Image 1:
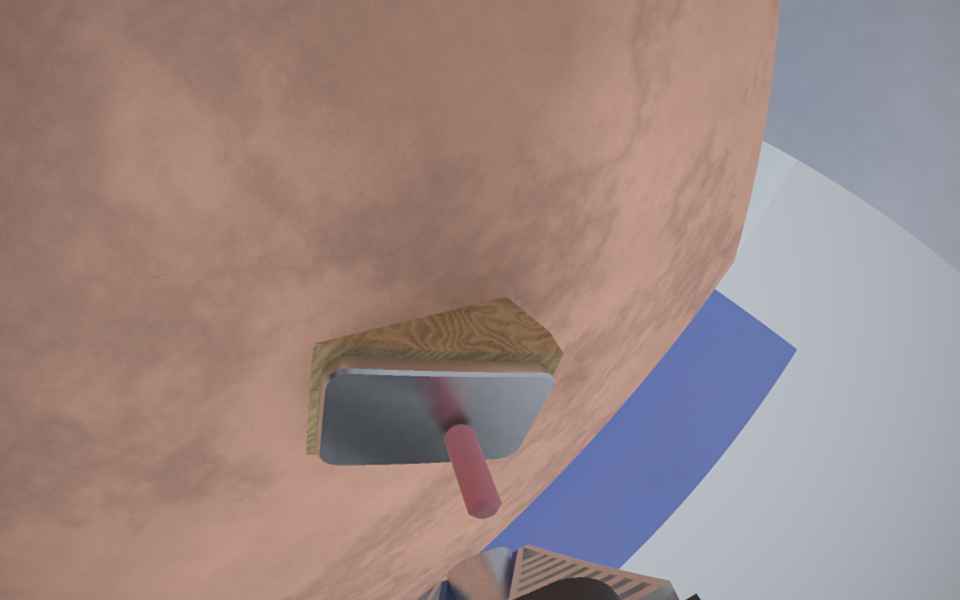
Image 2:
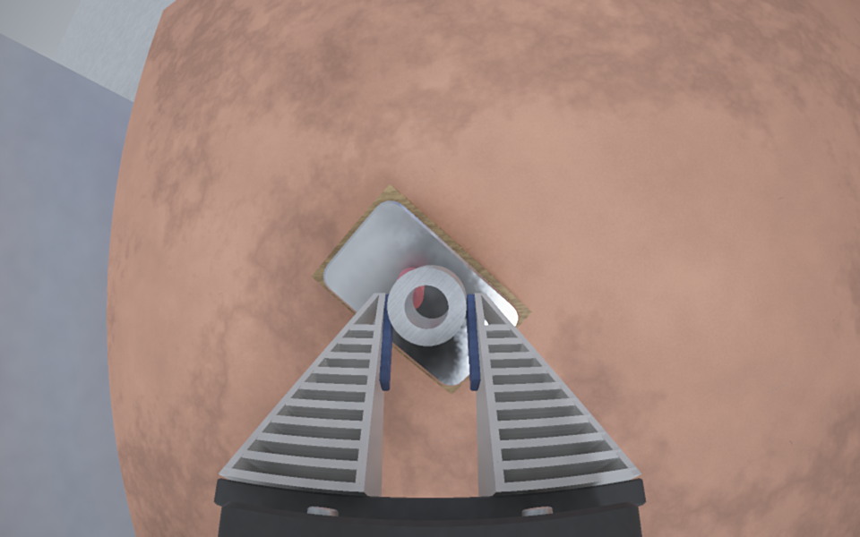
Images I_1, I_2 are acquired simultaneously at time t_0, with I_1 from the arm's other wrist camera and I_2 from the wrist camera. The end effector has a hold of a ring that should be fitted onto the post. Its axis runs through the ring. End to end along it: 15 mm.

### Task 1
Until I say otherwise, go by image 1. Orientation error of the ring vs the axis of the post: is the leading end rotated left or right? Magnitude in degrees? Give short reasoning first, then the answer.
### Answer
Leading end at (478, 563)
10 mm back along its center line: (493, 593)
If it were straight, that would be at (489, 594)
The difference has a component of 4.3 px right
At about 3.74 px/mm, that's 4.3 / 3.74 = 1.1 mm
Its back end leans asin(1.1 / 10) = 6° that way, so its leading end points left
=> left, 6 deg
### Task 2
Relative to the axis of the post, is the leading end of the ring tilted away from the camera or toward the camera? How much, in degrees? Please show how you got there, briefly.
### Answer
If it were straight, the ring would be seen about 71° from end-on
It's seen about 75° from end-on
Its back end leans 75 - 71 = 4° away from the camera, so its leading end points toward the camera
=> toward, 4 deg
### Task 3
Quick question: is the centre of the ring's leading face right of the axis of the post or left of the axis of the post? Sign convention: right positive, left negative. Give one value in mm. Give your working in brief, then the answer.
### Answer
Leading end at (478, 563), post at (487, 513)
Gap along the axis ≈ 12.3 mm
Pushed straight on, it lands at (466, 526)
Its miss has a component of 23.8 px left
Scale that way ≈ 3.49 px/mm
Offset = 23.8 / 3.49 = 6.8 mm
=> -6.8
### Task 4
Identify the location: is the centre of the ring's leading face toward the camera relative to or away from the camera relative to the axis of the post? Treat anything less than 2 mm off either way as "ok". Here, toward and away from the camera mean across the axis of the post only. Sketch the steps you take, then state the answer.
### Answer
Image 1: leading end at (478, 563), post at (487, 513)
Image 2: leading end at (431, 299), post at (406, 296)
Let g be the gap along the axis, d the offset away from image 1's camera, and s the offset to the right in image 1
s ≈ -6.8 mm
In image 1 it looks 12.8 mm out along the axis: 0.91 g + 0.41 d + 0.01 s = 12.8
In image 2 it looks -1.1 mm out along the axis: 0.22 g - 0.98 d - 0.02 s = -1.1
Solving: g = 12.3 mm, d = 4.0 mm
=> away
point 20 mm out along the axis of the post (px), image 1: (510, 575)
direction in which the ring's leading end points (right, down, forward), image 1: [-0.41, -0.58, 0.70]
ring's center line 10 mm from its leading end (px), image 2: (428, 304)
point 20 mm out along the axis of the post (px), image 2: (402, 312)
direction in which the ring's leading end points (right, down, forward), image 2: [0.09, -0.05, 0.99]
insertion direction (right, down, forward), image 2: [0.00, -0.14, 0.99]
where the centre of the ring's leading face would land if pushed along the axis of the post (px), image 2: (431, 290)
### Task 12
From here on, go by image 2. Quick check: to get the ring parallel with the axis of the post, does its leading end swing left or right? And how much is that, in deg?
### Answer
left, 5 deg
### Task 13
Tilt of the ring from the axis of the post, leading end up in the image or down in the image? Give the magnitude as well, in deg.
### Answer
down, 5 deg
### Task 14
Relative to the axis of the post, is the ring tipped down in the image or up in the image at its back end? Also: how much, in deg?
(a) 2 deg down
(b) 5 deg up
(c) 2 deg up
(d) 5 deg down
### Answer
b
